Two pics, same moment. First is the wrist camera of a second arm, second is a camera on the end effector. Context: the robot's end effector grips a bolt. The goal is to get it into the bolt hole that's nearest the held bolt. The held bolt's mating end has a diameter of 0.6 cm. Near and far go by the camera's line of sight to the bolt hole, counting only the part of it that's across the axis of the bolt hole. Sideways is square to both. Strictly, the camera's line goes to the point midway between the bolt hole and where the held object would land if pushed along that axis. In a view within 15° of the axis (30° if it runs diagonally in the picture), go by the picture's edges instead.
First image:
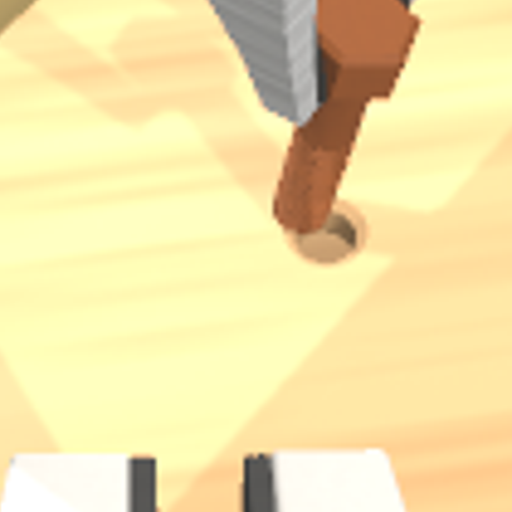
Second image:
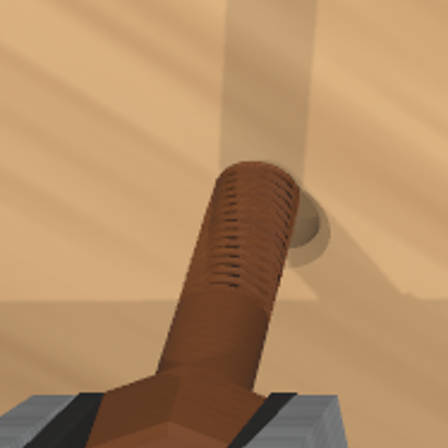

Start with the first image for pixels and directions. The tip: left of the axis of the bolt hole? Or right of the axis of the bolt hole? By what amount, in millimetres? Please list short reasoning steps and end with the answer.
Tip at [300, 210], bolt hole at [325, 231]
Gap along the axis ≈ 0.6 mm
Pushed straight in, it lands at [299, 213]
Its miss has a component of 26.8 px left
Scale that way ≈ 9.89 px/mm
Offset = 26.8 / 9.89 = 2.7 mm
So: left, 2.7 mm
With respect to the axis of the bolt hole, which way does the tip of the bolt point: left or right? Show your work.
Tip at [300, 210]
20 mm back along its center line: [340, 87]
If it were straight, that would be at [305, 92]
The difference has a component of 34.8 px right
At about 11.1 px/mm, that's 34.8 / 11.1 = 3.1 mm
Its back end leans asin(3.1 / 20) = 9° that way, so its tip points left
So: left
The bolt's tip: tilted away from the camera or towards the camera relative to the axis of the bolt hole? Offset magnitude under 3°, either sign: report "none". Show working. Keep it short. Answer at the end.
If it were straight, the bolt would be seen about 32° from end-on
It's seen about 36° from end-on
Its back end leans 36 - 32 = 4° away from the camera, so its tip points towards the camera
So: towards
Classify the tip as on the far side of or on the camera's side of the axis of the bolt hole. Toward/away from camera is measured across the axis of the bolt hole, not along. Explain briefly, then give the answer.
The first image: tip at [300, 210], bolt hole at [325, 231]
The second image: tip at [258, 190], bolt hole at [272, 222]
Let g be the gap along the axis, d the offset away from the first image's camera, and s the offset to the right in the first image
s ≈ -2.7 mm
In the first image it looks 1.9 mm out along the axis: 0.52 g + 0.85 d + 0.01 s = 1.9
In the second image it looks -1.7 mm out along the axis: 0.64 g - 0.73 d + 0.25 s = -1.7
Solving: g = 0.6 mm, d = 1.9 mm
So: far side
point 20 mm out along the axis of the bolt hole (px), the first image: [334, 114]
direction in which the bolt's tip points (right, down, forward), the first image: [-0.11, 0.53, 0.84]
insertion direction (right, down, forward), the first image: [0.05, 0.51, 0.86]
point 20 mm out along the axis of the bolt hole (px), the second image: [172, 393]
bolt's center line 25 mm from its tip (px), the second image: [189, 436]
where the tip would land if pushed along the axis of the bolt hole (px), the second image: [261, 186]
